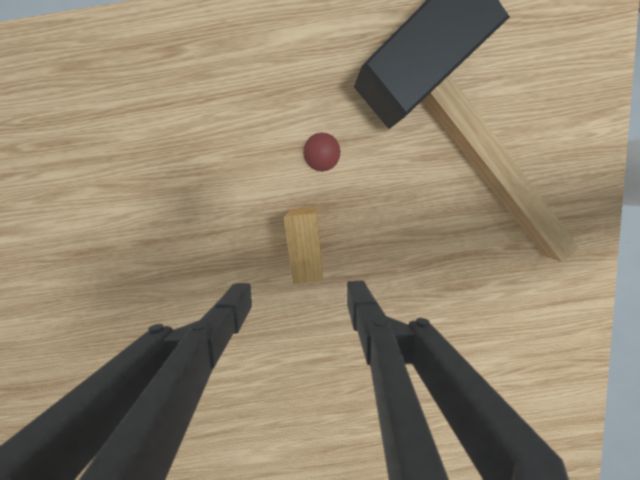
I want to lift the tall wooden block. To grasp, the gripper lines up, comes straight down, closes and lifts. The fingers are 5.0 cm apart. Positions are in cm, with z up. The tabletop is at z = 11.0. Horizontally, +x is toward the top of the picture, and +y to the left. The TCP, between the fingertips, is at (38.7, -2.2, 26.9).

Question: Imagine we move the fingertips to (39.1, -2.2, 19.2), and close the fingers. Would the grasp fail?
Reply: Yes.

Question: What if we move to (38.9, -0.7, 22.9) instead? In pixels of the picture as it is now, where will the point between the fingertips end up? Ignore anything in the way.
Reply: (280, 267)

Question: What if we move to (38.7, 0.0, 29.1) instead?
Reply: (244, 315)

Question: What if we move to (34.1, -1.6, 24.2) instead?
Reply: (293, 342)

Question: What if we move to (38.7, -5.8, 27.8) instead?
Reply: (369, 301)
